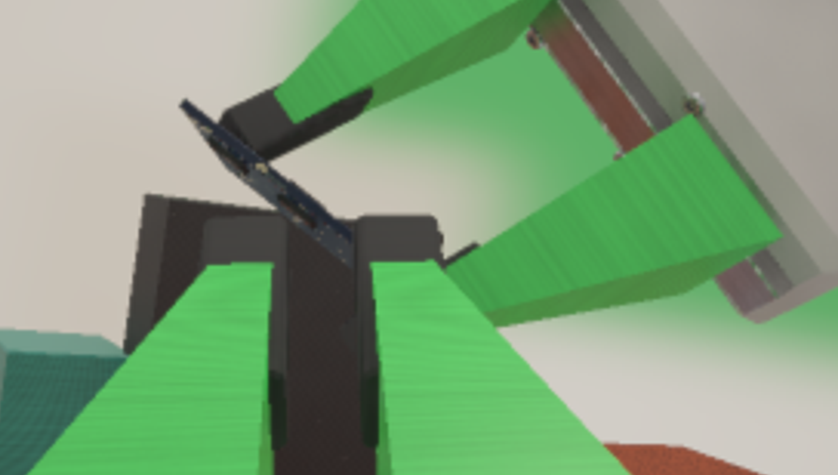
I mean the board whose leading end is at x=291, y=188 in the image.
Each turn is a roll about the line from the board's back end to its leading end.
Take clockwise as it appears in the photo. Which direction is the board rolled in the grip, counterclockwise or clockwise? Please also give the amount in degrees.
counterclockwise, 18°

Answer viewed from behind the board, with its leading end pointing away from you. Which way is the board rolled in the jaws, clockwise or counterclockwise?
clockwise
